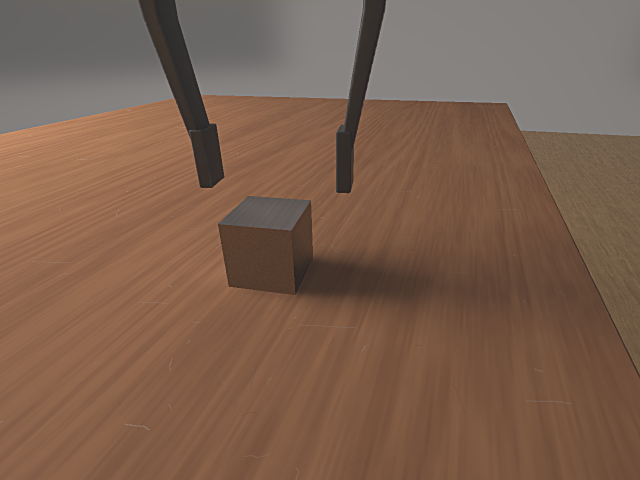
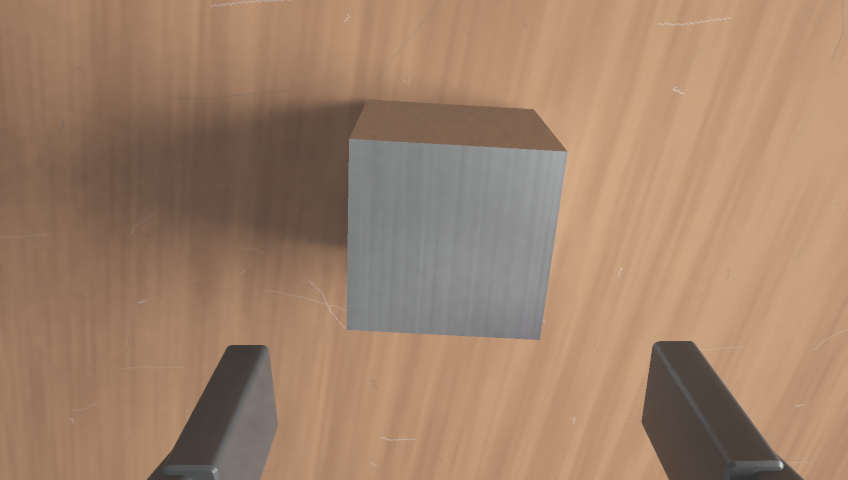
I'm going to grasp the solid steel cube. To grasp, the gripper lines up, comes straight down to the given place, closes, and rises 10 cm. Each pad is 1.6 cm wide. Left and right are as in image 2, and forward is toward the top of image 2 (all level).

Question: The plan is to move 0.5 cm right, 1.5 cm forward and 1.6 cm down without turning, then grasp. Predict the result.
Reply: It's held firmly, and lifts cleanly.
